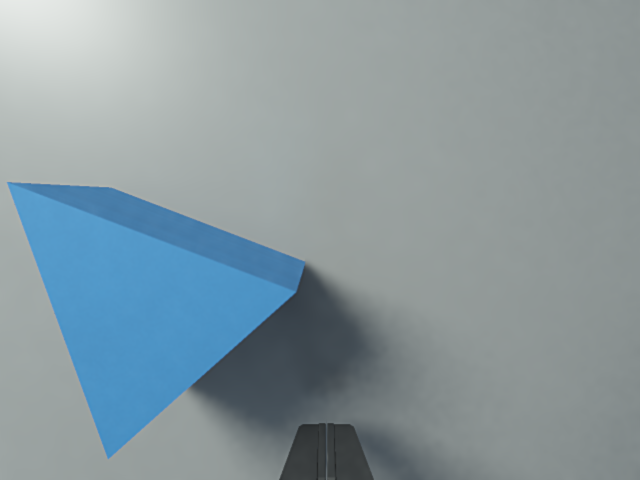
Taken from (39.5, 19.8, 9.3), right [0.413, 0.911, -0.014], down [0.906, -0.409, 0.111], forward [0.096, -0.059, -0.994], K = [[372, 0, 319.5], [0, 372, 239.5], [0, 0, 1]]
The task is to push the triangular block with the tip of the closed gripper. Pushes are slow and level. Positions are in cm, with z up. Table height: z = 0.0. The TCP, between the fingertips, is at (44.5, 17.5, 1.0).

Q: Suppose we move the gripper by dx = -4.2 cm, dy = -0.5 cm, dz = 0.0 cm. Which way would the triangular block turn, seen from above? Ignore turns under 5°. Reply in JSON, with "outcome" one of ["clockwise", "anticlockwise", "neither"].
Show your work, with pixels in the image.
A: The push goes from (326, 430) to (231, 282).
In the image, it goes mostly up.
The center of mass is at (173, 292). Projected to the push's height, it's at (182, 286).
The push's line passes right of the center of mass.
Pushing up, right of the center of mass, turns it counterclockwise.
Answer: {"outcome": "anticlockwise"}
